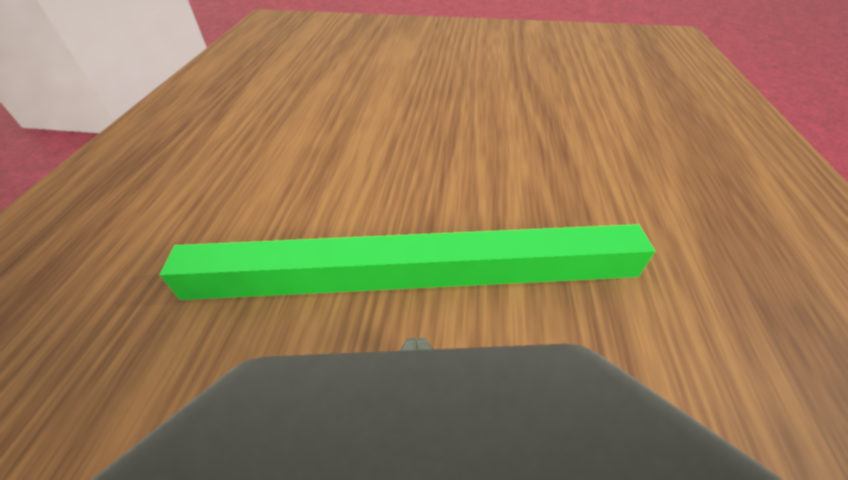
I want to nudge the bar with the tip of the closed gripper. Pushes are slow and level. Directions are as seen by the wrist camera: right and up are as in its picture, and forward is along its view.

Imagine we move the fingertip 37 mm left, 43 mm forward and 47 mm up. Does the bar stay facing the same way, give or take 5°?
No

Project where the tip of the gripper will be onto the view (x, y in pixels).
(346, 236)
